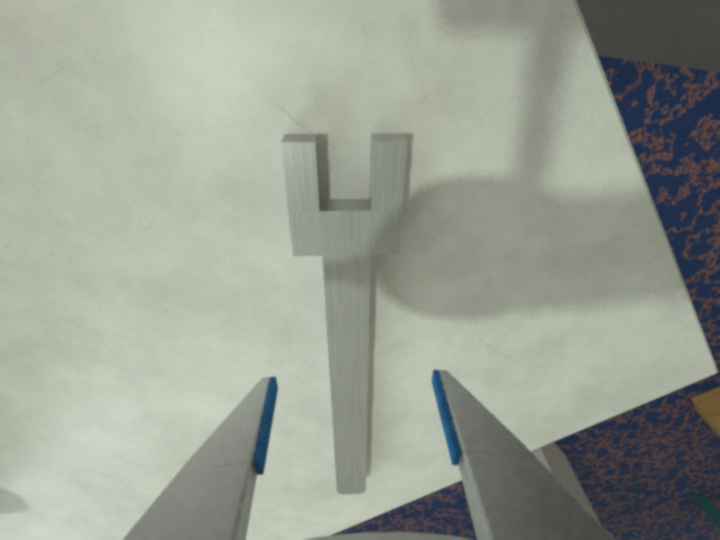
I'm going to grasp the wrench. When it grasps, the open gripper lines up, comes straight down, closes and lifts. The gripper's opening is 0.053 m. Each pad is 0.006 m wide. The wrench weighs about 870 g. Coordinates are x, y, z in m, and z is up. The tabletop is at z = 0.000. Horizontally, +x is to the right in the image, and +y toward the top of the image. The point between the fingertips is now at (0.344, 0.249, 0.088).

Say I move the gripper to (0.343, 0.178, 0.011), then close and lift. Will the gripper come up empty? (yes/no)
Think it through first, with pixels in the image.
Open fingertips: (307, 360) and (393, 356)
Their height above the table: 0.011 m
Way in: clear.
The fingers overlap it by 0.003 m from their tips.
Width at the pads: 0.023 m
Once gripped, the pads press on it head-on.
Weight: about 870 g
Center of mass: (348, 353), 0.002 m horizontally from the middle of where it's gripped
The pads can hold that.
Answer: no

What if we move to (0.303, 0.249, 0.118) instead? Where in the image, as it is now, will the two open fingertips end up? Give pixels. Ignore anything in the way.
(109, 476) and (305, 467)

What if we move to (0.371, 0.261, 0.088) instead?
(356, 354) and (517, 347)

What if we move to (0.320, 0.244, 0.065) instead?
(227, 346) and (361, 341)
